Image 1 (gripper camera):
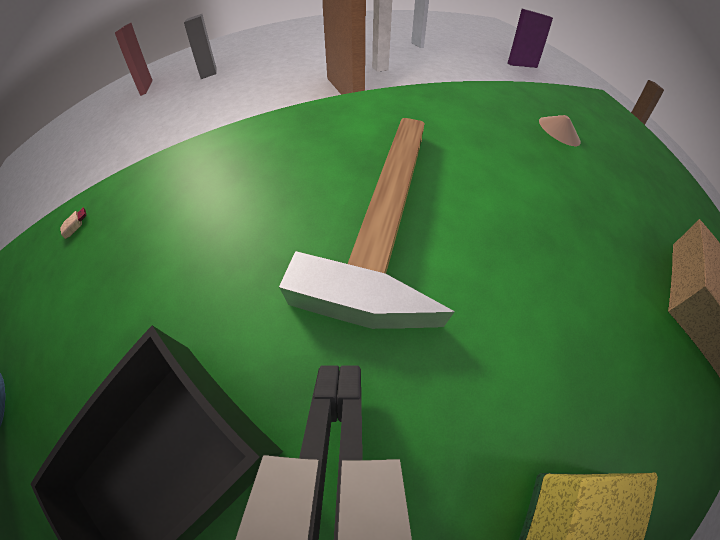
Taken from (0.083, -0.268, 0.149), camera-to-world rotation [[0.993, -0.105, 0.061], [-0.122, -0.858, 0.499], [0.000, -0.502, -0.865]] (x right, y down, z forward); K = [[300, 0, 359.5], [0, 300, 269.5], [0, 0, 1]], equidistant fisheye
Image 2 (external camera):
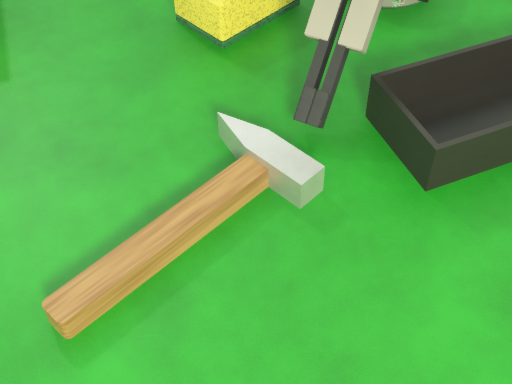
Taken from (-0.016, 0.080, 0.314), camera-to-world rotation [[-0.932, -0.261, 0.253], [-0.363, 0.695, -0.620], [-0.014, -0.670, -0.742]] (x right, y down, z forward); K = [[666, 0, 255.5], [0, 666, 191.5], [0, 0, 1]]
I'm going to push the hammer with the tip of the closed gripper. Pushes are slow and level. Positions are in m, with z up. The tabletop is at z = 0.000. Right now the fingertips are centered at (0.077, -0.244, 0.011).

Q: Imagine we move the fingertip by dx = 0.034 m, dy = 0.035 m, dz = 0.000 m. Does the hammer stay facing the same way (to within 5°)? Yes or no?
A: No

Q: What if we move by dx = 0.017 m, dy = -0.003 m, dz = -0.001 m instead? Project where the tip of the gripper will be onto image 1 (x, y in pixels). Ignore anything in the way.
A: (377, 379)

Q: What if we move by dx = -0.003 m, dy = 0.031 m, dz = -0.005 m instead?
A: (329, 319)
